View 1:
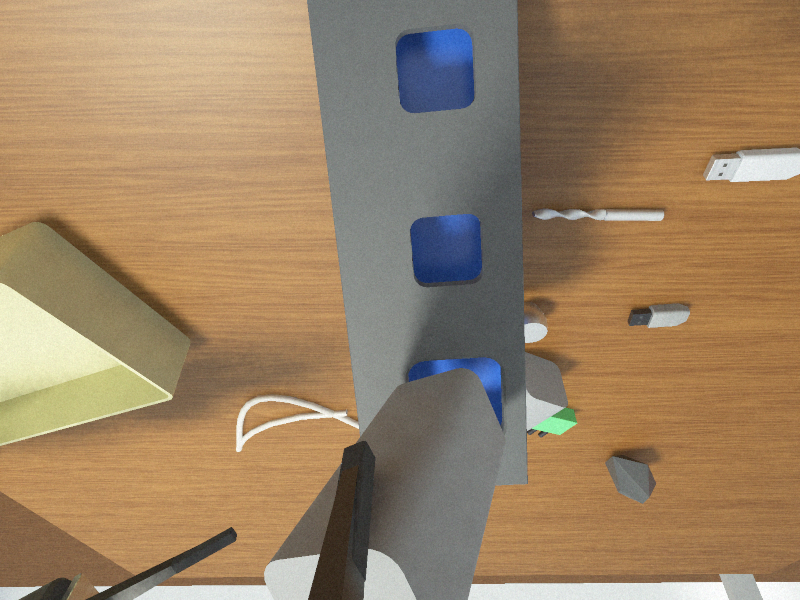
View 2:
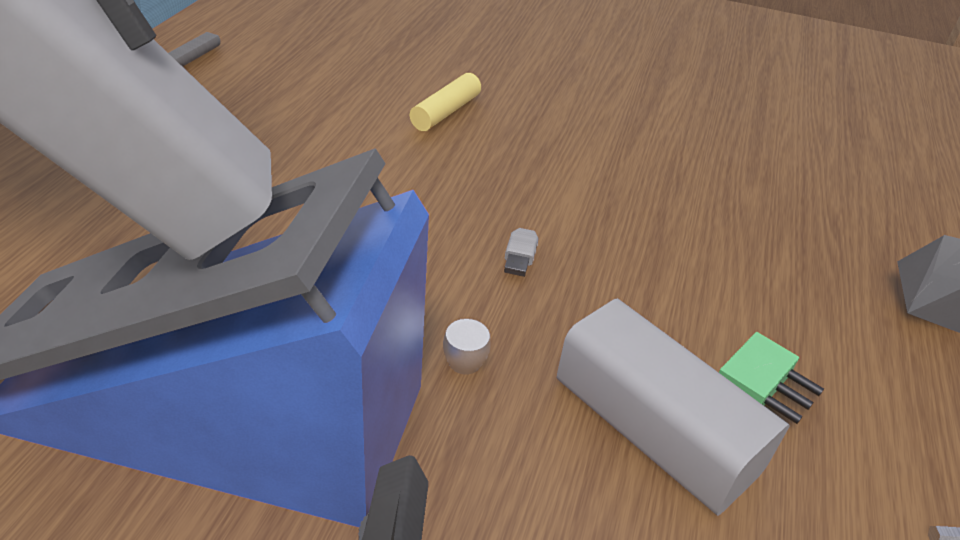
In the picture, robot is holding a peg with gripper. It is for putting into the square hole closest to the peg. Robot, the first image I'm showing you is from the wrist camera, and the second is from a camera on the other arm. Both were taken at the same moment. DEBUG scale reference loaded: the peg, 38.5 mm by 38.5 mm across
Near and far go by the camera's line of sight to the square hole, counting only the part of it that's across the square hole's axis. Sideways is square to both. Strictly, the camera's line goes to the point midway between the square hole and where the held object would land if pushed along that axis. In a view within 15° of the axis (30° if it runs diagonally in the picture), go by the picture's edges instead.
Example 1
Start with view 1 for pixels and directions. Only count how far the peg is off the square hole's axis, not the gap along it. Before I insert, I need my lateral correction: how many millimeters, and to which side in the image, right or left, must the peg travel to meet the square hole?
4.4 mm, right

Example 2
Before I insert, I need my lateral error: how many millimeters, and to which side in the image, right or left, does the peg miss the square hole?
4.4 mm, left

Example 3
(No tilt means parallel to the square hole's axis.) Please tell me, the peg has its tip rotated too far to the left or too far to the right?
Too far to the right.

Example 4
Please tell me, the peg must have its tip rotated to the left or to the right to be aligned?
To the left.

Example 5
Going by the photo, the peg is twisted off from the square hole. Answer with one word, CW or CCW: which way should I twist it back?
CW
